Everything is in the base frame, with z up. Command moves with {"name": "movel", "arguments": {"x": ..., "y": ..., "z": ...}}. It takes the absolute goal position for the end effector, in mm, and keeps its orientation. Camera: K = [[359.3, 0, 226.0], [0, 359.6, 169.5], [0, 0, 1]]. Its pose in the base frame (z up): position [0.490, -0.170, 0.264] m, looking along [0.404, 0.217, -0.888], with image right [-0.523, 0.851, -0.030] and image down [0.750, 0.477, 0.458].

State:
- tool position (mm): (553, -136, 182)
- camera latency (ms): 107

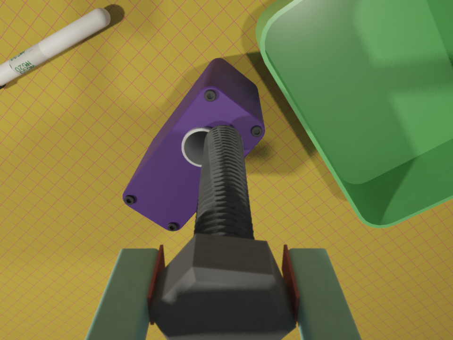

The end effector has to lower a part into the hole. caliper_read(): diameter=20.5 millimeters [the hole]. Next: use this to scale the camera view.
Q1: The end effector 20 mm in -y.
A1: {"name": "movel", "arguments": {"x": 553, "y": -156, "z": 182}}

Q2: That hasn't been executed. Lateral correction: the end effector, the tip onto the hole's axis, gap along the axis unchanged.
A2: {"name": "movel", "arguments": {"x": 565, "y": -142, "z": 182}}
